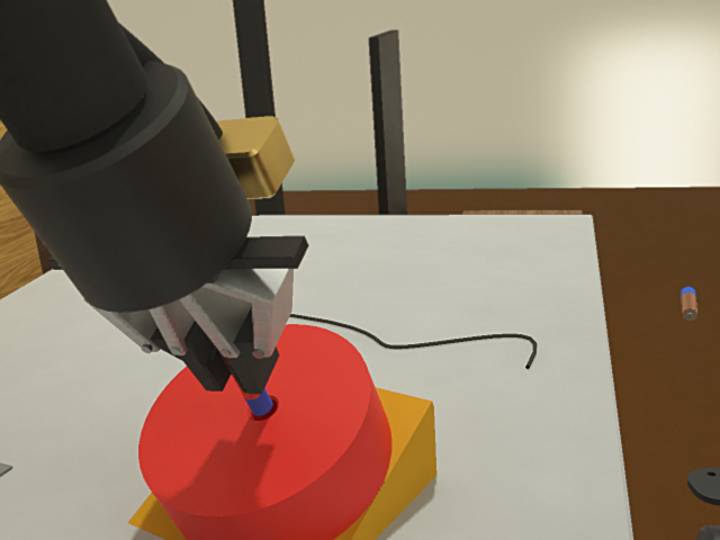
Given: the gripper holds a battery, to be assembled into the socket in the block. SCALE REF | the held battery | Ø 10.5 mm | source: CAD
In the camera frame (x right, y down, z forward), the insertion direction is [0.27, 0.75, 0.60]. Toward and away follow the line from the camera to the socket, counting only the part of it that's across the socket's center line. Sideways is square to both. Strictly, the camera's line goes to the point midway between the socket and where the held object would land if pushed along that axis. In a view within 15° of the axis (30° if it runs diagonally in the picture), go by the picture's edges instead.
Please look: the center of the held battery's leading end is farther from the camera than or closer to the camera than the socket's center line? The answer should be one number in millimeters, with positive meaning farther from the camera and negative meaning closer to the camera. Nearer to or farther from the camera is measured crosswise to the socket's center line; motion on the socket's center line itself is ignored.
-1.1
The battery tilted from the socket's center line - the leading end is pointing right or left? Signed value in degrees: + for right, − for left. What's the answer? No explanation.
0
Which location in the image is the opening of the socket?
[263, 407]
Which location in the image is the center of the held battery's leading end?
[262, 407]
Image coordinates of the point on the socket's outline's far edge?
[258, 399]
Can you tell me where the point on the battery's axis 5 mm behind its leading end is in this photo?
[258, 400]
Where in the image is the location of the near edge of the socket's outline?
[267, 416]
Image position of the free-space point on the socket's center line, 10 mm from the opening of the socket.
[255, 393]
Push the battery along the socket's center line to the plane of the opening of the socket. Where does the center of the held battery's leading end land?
[263, 409]
